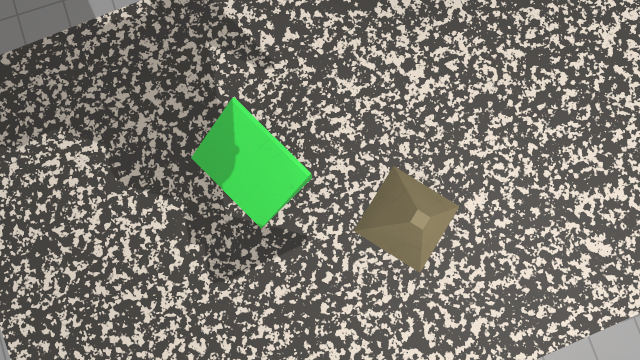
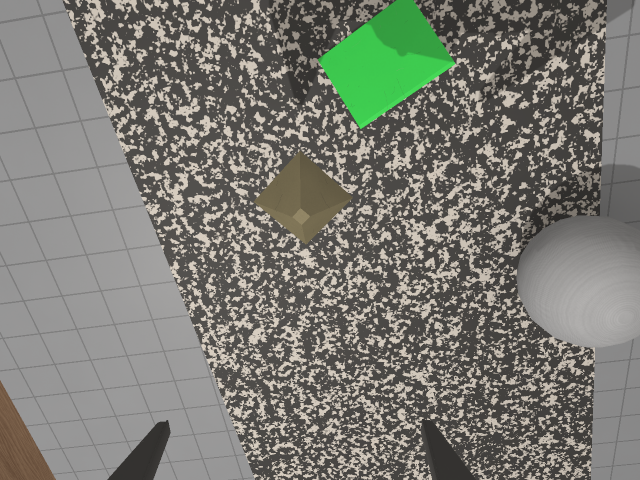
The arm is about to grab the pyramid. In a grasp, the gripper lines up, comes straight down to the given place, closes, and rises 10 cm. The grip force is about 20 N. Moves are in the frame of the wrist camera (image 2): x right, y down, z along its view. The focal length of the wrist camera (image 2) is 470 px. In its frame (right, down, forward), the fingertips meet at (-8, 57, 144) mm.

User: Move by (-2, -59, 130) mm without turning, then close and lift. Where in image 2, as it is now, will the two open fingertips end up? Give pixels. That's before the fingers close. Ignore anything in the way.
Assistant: (236, 236) and (368, 235)

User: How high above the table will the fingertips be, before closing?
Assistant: 9 mm

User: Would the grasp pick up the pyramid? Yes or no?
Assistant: No

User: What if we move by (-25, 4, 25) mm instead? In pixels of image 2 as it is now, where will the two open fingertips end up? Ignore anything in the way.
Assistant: (122, 408) and (335, 407)

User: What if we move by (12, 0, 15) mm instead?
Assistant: (218, 408) and (446, 407)
